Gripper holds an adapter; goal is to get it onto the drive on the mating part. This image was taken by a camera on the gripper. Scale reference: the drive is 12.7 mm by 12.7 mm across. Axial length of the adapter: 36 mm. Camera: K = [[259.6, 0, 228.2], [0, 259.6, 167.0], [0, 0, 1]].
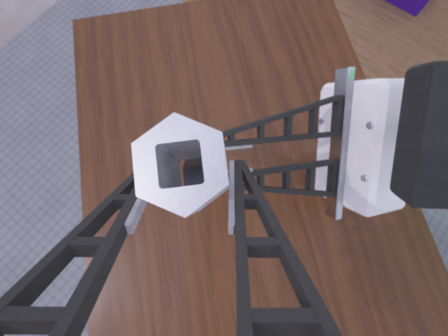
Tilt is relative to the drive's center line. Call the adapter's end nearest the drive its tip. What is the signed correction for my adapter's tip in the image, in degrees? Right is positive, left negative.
-8°
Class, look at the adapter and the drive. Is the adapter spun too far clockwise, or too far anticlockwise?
anticlockwise
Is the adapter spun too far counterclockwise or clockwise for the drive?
Counterclockwise
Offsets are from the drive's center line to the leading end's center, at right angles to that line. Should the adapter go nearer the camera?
No
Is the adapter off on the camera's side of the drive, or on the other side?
the camera's side
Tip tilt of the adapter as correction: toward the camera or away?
As correction, the tip should be tilted 20° toward the camera.
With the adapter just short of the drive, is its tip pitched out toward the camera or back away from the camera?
Back away from the camera
